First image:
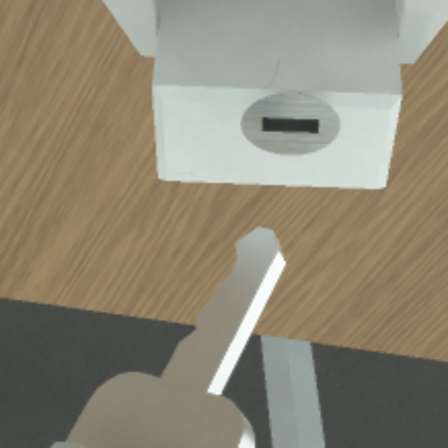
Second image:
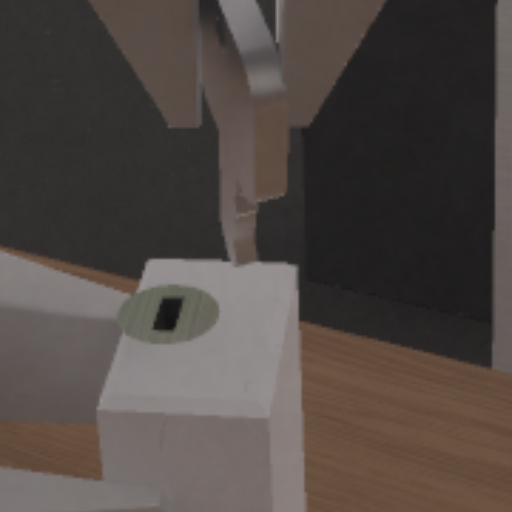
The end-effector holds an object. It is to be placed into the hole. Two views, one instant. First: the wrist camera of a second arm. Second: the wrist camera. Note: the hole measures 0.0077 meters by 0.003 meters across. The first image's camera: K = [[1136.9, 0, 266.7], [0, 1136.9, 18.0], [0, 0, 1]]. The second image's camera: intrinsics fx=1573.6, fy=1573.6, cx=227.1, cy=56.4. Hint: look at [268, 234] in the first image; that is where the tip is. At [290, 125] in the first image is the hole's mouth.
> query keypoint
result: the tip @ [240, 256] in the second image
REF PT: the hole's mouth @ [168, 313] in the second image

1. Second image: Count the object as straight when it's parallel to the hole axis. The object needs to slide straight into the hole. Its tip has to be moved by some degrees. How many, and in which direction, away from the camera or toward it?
24 degrees, toward the camera.
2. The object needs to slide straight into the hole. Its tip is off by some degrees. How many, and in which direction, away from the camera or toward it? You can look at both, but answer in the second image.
24 degrees, away from the camera.
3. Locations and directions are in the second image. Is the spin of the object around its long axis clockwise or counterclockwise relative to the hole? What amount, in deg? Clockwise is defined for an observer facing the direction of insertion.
24 degrees counterclockwise
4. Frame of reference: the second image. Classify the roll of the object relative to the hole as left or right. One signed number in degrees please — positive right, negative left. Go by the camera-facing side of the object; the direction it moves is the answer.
24
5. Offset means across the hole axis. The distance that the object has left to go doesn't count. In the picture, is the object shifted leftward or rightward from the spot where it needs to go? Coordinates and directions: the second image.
It's shifted rightward.
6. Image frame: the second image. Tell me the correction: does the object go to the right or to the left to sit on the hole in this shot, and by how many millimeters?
To the left, 9.5 millimeters
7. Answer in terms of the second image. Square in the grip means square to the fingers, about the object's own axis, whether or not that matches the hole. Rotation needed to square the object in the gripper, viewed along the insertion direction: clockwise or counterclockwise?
Clockwise
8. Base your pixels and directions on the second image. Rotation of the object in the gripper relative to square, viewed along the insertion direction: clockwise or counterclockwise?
Counterclockwise
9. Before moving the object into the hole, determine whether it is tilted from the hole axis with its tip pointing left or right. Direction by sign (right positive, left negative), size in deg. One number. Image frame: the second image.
-1
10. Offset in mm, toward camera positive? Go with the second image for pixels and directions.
4.3 mm
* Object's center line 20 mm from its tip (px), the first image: [200, 366]
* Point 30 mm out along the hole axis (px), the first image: [287, 330]
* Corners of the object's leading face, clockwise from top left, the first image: [258, 227], [271, 229], [278, 241], [265, 238]
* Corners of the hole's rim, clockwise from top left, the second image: [162, 296], [184, 297], [174, 331], [151, 330]
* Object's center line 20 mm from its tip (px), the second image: [239, 158]
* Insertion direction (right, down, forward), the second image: [0.05, 0.91, 0.42]
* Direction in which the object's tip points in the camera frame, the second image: [0.01, 0.66, 0.75]
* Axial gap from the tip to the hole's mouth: 10.6 mm
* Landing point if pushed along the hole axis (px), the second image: [244, 327]
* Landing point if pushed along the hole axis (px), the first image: [270, 169]
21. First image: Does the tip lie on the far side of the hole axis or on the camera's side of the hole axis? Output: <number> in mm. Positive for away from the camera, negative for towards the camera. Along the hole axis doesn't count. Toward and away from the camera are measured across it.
10.1
